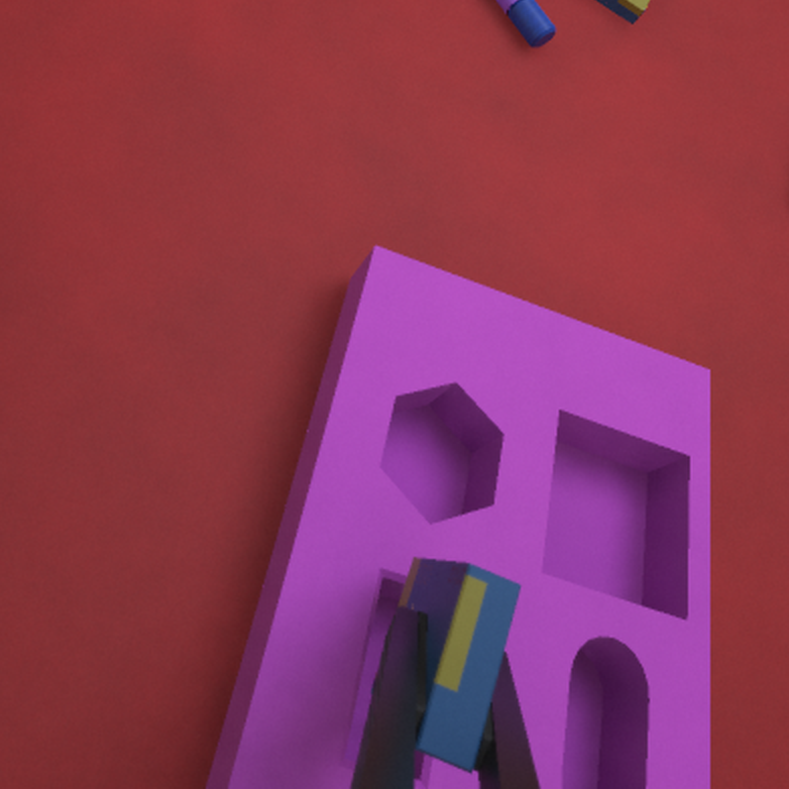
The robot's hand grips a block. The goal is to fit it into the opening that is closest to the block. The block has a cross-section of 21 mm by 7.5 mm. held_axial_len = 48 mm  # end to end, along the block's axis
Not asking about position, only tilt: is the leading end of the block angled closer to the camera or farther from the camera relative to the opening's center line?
Farther

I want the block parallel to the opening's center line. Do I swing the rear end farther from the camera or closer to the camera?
Farther

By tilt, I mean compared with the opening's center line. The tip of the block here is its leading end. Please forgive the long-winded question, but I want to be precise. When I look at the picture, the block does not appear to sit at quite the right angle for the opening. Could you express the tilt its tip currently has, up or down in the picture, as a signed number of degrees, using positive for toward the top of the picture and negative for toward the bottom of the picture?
+7°

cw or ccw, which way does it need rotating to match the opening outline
ccw

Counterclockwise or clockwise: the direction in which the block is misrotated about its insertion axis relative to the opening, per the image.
clockwise
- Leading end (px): (412, 630)
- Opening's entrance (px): (402, 673)
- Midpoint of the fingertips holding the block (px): (445, 638)
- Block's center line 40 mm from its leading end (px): (458, 656)
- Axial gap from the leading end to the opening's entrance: 7.1 mm
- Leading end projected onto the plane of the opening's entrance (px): (399, 634)
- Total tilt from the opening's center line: 13 degrees
